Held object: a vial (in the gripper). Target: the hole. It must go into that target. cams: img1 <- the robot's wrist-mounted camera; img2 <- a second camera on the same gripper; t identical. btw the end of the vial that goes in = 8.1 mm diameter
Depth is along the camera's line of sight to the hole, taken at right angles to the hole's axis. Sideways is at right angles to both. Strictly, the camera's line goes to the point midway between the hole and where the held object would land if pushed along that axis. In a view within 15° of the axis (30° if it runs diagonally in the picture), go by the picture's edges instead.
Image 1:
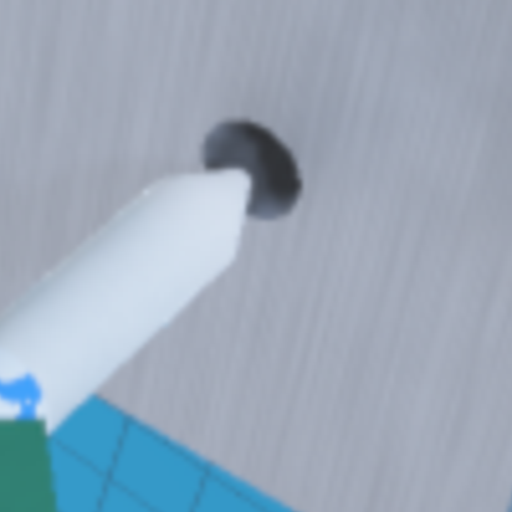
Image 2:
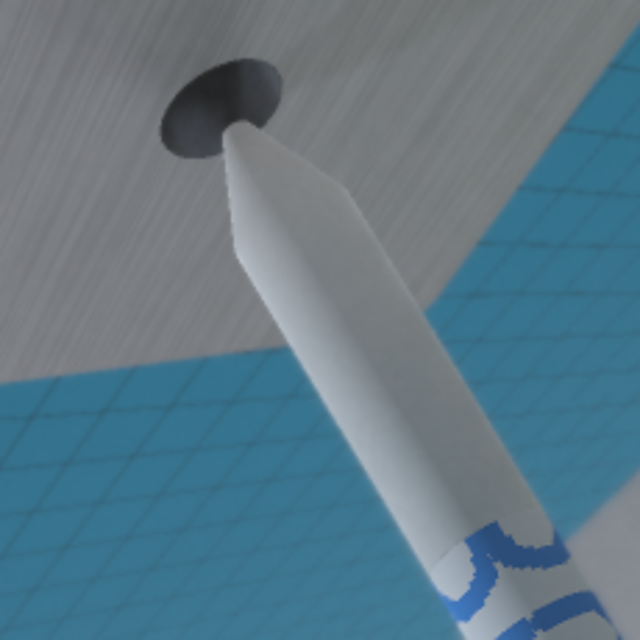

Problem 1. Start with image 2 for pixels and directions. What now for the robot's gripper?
It's lined up and straight, so guide it straight in.
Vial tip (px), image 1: (238, 180)
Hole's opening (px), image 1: (251, 169)
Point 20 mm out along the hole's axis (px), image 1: (103, 297)
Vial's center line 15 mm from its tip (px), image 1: (133, 275)
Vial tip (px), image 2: (236, 132)
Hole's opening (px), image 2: (222, 110)
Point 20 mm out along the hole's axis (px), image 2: (385, 364)
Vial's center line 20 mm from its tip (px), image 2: (393, 390)
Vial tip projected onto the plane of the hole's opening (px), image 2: (222, 110)
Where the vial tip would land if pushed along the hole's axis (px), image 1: (251, 169)
